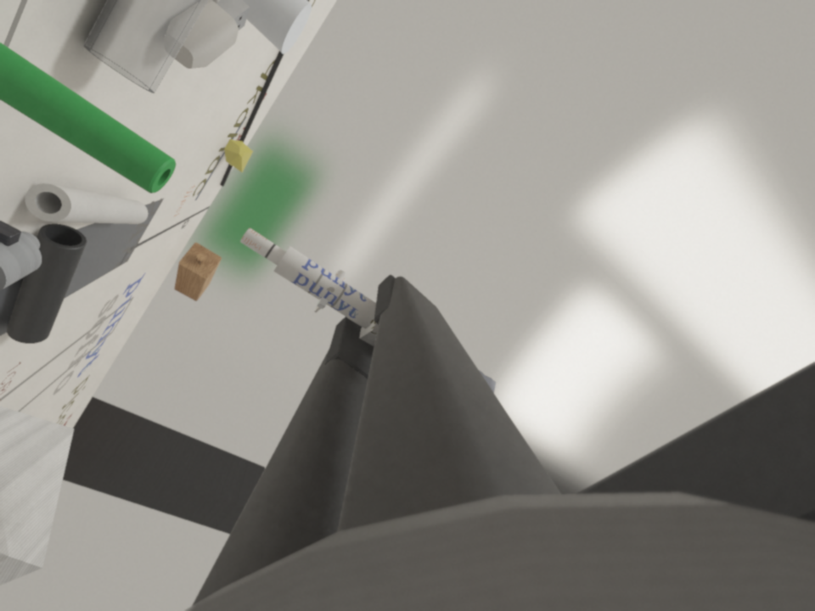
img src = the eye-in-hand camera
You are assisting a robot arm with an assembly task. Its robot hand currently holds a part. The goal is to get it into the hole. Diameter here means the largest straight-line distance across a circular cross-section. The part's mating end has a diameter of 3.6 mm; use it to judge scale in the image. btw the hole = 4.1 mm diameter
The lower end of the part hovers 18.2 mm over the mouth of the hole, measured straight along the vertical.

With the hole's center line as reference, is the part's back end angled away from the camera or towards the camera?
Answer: Towards

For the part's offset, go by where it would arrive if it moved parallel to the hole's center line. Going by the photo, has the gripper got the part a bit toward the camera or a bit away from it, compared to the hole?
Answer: A bit toward the camera, 1.8 mm.

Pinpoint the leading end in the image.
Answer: (245, 234)

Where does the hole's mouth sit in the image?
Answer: (164, 177)

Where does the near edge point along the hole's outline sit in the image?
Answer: (161, 175)

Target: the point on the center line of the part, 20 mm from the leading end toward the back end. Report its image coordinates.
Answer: (325, 286)

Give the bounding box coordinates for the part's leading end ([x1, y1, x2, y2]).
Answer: [240, 227, 250, 241]

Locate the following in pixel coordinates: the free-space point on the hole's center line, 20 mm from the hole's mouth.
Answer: (255, 236)

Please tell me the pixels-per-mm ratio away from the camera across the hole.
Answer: 1.5

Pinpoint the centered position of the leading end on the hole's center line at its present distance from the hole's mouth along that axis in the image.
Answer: (248, 231)

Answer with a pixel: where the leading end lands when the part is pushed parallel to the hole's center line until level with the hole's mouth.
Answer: (158, 179)

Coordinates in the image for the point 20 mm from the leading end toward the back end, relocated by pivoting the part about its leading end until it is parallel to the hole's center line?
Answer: (324, 285)
